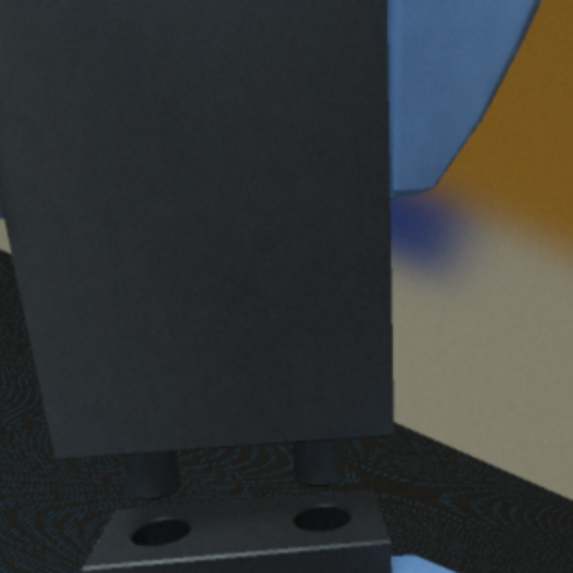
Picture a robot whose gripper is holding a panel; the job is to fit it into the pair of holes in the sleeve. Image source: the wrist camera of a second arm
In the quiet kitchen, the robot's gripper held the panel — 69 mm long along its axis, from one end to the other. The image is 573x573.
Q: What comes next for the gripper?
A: It's lined up and straight, so push it straight in.

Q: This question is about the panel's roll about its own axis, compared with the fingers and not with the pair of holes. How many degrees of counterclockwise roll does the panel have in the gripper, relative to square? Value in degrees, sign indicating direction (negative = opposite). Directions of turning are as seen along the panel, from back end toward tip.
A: 0.0

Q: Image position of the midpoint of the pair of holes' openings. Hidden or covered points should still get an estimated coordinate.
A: (242, 523)

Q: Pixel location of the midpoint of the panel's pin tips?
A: (238, 484)

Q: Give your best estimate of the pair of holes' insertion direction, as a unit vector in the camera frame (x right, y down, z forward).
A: [0.05, 0.94, 0.34]

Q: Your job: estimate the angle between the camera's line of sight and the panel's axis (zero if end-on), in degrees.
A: 67.0 degrees

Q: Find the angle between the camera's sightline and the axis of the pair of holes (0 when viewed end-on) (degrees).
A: 63.3 degrees

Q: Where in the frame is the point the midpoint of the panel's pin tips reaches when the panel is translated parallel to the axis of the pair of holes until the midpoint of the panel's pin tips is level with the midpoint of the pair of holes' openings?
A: (243, 524)
